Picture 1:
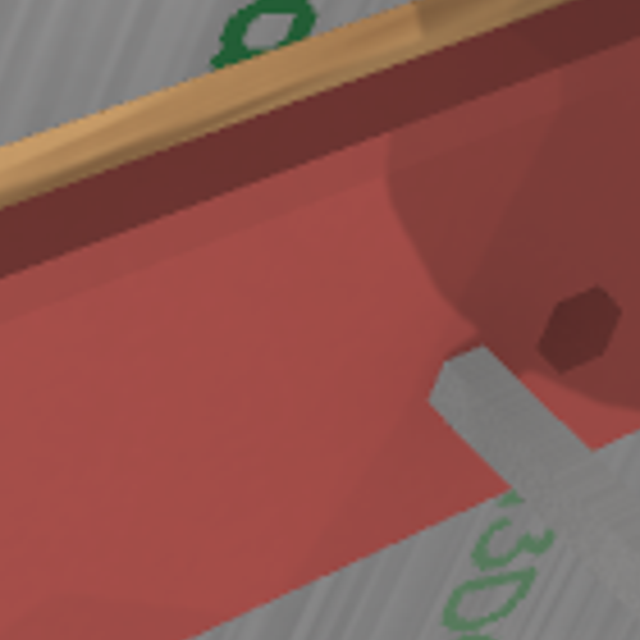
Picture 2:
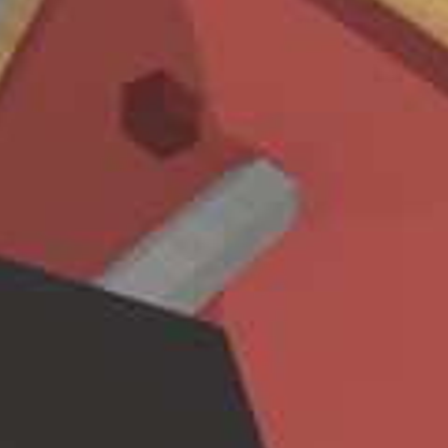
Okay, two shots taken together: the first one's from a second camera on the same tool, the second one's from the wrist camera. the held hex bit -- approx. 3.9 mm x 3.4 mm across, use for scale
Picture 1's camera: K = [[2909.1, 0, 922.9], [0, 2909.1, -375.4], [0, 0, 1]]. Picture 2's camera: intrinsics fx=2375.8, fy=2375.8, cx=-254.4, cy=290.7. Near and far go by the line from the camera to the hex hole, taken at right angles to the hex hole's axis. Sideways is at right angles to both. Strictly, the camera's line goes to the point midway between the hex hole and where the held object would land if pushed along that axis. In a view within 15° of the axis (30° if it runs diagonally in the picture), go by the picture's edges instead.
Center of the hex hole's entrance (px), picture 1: x=579, y=329
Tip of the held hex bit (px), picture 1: x=464, y=383
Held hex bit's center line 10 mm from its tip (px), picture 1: x=576, y=495
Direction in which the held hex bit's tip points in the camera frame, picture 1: [-0.60, -0.29, 0.75]
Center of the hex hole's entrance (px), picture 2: x=160, y=115
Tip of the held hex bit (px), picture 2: x=264, y=194
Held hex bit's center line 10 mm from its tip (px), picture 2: x=169, y=275
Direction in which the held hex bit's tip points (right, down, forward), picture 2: [0.57, -0.38, 0.72]
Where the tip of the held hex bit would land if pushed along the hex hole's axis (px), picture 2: x=266, y=192
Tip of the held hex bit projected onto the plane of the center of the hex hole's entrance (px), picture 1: x=461, y=380
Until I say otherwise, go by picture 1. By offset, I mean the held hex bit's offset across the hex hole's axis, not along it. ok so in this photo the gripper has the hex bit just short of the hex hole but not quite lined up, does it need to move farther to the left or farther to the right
farther to the right
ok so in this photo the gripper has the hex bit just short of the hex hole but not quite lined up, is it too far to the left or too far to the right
too far to the left
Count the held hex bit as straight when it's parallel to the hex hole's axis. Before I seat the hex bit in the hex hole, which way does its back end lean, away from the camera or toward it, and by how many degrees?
Toward the camera, by 3 degrees.
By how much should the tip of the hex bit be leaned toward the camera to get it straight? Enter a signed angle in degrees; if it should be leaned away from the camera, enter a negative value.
3°
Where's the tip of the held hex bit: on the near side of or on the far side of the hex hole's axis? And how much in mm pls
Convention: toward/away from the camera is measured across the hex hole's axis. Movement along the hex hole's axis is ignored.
Near side, 3 mm
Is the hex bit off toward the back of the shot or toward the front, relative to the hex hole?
Toward the front
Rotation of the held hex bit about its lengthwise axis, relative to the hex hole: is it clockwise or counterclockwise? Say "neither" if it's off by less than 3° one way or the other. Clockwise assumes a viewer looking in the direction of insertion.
neither
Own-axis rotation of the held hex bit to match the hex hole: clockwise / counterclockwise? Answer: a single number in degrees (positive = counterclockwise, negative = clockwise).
1
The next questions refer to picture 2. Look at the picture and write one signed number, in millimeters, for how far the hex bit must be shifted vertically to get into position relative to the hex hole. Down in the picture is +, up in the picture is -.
-3 mm
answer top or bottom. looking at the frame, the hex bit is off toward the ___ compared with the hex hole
bottom
